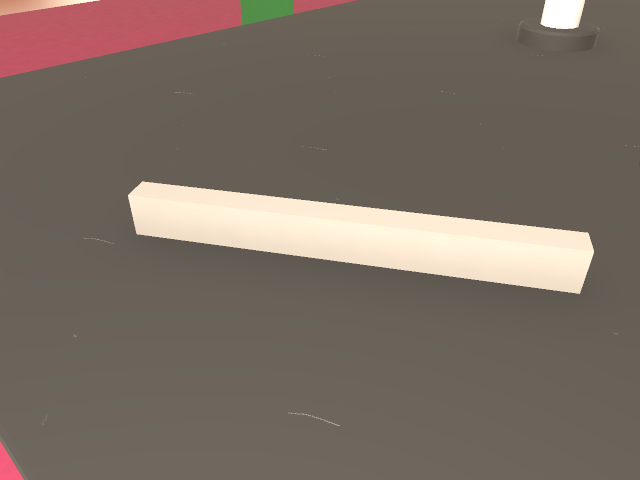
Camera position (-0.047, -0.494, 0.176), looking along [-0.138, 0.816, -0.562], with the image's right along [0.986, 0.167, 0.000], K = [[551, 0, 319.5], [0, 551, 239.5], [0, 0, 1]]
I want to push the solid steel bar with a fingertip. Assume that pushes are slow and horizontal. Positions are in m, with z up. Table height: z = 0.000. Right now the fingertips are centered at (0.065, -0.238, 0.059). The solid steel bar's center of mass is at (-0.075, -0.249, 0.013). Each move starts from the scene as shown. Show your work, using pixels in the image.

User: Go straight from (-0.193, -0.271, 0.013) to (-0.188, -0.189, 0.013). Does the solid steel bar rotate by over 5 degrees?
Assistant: Center of mass: (345, 233)
Path: (120, 235) to (185, 167)
Looking along the push, its line passes 0.116 m left of the center of mass.
Pushing on the left turns it clockwise.
Answer: Yes

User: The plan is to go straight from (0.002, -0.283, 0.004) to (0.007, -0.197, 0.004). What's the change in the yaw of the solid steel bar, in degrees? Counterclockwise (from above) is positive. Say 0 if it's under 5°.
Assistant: Center of mass: (345, 233)
Path: (496, 301) to (491, 210)
Looking along the push, its line passes 0.079 m right of the center of mass.
Pushing on the right turns it counterclockwise.
Answer: 29
